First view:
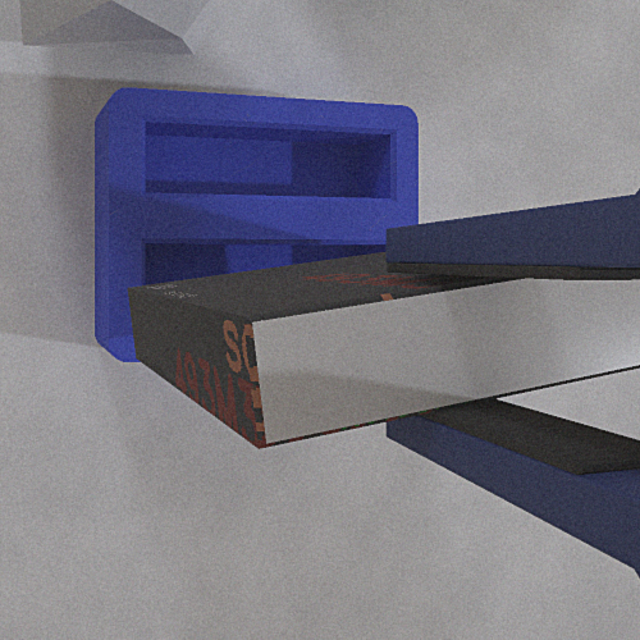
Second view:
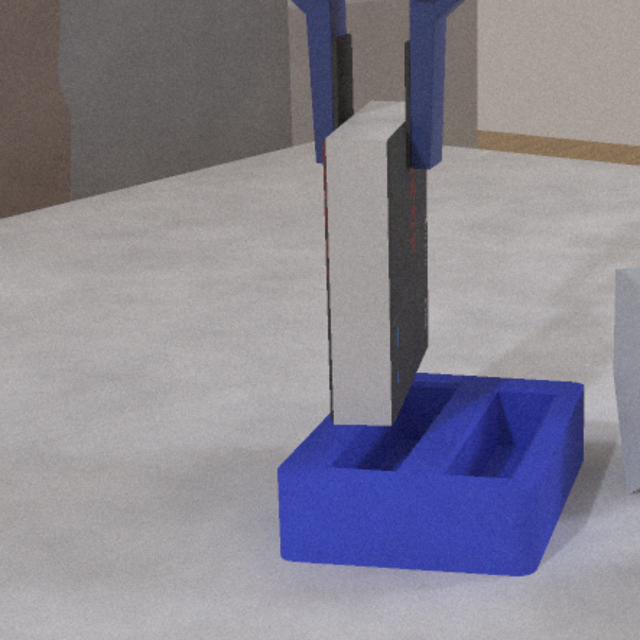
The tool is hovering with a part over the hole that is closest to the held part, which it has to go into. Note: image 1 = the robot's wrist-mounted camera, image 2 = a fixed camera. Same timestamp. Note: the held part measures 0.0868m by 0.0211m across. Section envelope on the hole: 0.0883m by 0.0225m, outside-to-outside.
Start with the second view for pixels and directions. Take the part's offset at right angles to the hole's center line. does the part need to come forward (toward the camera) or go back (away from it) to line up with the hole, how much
forward, 9.9 mm
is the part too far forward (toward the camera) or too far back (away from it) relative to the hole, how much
too far back, 9.9 mm
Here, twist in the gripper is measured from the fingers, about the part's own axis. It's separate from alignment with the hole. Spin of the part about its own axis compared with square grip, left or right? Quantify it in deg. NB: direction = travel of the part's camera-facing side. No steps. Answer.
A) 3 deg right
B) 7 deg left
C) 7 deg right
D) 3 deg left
C
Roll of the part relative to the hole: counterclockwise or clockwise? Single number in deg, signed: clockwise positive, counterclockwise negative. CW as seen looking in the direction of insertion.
-7
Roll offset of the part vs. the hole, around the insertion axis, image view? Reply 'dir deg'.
ccw 7
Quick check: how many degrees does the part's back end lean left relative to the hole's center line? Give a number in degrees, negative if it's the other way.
0
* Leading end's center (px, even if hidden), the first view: [266, 302]
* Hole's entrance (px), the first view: [275, 277]
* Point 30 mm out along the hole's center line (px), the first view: [318, 281]
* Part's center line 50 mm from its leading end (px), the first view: [348, 316]
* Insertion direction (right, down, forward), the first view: [-0.25, 0.00, 0.97]
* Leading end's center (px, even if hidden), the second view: [383, 383]
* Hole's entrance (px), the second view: [397, 421]
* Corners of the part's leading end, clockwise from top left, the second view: [376, 347], [425, 348], [391, 424], [334, 423]
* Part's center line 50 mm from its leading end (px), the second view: [380, 249]
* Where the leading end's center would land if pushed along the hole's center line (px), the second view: [384, 413]
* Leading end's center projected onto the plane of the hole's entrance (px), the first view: [252, 299]
